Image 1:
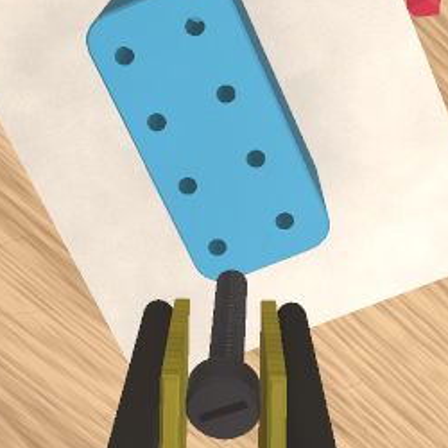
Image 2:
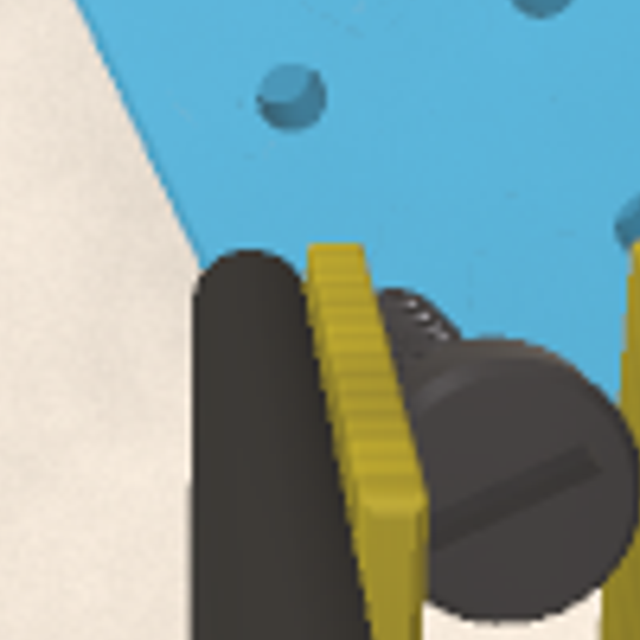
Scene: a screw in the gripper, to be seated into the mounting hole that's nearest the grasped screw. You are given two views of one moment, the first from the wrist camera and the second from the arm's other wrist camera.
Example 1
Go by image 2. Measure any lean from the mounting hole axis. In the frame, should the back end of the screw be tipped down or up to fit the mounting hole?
down
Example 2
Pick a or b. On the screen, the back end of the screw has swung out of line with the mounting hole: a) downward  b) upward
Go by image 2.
b
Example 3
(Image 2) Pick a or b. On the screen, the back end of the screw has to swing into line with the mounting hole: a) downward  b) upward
a
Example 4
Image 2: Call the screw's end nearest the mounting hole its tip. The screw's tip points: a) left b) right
a
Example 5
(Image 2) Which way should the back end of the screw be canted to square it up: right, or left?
It should be canted left.
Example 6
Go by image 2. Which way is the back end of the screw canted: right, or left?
It's canted right.
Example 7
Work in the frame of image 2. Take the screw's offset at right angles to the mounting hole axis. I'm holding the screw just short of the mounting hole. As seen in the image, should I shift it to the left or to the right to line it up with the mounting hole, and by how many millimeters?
To the right, 2 mm
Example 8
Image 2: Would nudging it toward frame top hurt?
Yes
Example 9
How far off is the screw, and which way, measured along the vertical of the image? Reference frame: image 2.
1 mm toward the top
